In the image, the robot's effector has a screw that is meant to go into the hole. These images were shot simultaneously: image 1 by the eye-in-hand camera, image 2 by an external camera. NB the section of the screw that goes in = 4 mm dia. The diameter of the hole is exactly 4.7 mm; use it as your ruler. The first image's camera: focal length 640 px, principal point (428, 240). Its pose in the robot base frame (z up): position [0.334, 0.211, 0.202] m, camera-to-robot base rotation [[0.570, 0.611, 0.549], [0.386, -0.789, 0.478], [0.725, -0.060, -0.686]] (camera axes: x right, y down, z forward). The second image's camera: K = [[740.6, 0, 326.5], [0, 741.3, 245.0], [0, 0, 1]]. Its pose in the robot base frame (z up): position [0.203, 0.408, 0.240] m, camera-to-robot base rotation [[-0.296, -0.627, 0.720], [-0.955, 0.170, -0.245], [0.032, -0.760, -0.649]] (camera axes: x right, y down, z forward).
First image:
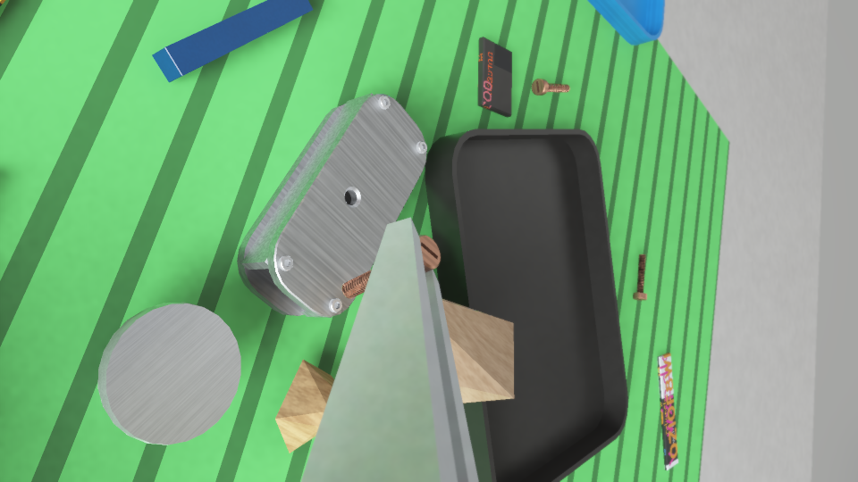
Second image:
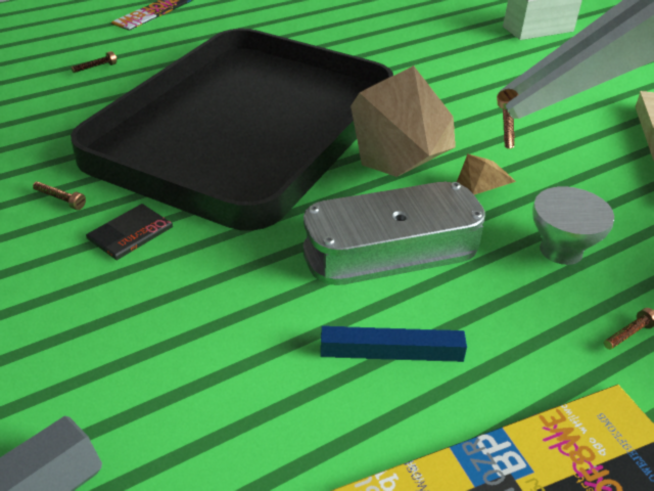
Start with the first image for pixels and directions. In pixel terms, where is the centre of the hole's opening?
(352, 197)
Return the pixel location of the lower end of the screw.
(347, 290)
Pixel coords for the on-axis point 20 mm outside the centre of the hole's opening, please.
(399, 189)
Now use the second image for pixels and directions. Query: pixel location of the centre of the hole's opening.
(400, 216)
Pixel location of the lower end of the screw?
(509, 145)
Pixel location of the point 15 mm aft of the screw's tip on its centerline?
(508, 117)
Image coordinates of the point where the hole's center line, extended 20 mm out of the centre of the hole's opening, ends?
(405, 175)
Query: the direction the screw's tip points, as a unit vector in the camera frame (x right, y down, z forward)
[0.22, 0.59, 0.78]
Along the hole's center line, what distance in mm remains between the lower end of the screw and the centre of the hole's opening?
31.7 mm
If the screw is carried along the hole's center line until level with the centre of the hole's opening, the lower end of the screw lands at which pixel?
(494, 210)
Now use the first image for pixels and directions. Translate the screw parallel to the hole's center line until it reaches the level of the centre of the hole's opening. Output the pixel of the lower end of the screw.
(271, 291)
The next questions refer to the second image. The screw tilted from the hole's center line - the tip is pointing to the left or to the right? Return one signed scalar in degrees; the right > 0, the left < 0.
11.2
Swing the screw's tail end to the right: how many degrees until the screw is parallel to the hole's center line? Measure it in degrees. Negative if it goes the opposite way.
11.2
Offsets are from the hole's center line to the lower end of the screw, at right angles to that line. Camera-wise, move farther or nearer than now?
Nearer
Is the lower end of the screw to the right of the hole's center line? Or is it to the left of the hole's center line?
Right
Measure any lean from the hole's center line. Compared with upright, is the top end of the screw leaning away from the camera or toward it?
toward
